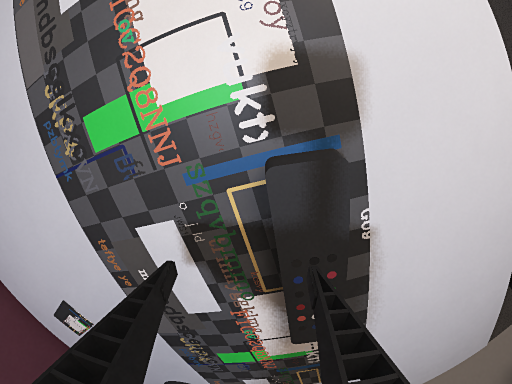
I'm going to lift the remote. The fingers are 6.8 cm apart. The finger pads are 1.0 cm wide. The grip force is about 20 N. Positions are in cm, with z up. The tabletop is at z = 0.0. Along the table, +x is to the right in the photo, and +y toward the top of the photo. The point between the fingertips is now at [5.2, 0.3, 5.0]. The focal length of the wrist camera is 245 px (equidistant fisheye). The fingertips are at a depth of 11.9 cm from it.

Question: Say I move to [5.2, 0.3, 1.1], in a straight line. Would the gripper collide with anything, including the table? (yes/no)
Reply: yes

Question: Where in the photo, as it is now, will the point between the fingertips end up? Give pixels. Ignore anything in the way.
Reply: [245, 229]

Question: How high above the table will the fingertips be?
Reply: 1.1 cm

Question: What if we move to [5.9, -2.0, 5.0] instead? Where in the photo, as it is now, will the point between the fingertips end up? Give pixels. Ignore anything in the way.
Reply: [255, 301]

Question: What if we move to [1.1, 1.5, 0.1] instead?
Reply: [186, 205]
